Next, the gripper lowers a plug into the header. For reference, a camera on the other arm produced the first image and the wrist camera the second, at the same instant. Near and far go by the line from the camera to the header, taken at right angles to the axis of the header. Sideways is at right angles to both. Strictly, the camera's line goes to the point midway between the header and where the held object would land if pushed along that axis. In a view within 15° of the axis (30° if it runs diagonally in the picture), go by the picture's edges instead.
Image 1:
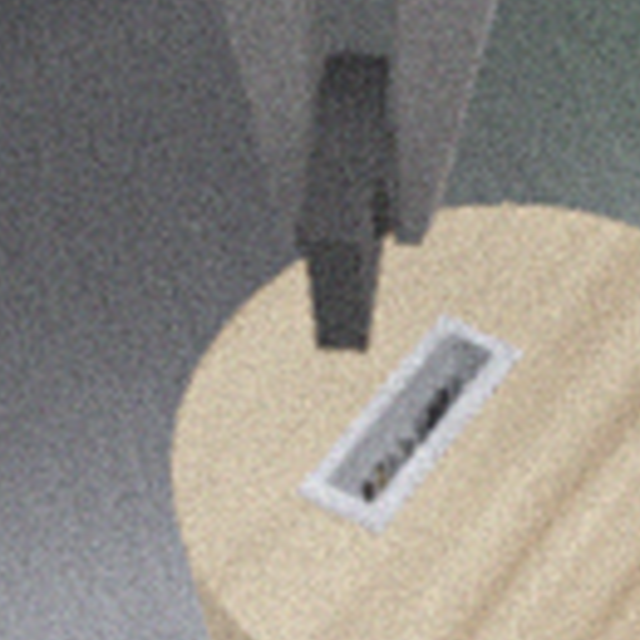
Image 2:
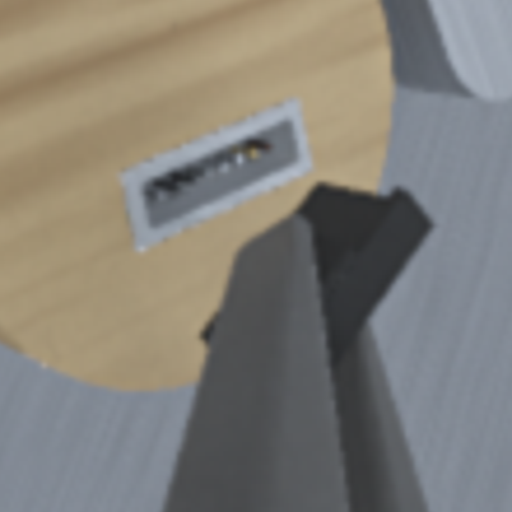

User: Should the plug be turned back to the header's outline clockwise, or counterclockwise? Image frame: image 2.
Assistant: clockwise
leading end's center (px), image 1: [354, 267]
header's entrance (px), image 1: [411, 416]
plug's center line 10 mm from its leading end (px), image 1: [347, 185]
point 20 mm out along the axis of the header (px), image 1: [392, 263]
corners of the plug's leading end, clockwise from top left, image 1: [341, 183], [393, 186], [369, 356], [314, 352]
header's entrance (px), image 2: [223, 171]
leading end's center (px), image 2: [271, 269]
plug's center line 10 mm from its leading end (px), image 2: [328, 286]
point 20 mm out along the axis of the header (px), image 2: [334, 197]
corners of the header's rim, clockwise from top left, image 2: [140, 183], [292, 116], [301, 161], [150, 231]
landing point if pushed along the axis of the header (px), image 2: [208, 250]
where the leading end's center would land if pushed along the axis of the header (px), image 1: [367, 356]
